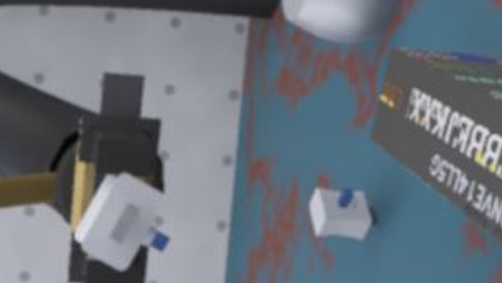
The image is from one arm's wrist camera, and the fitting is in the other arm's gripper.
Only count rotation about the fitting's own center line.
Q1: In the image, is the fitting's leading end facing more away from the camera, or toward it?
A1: Toward

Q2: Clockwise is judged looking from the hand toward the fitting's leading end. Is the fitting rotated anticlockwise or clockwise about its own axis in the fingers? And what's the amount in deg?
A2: Anticlockwise, 24°
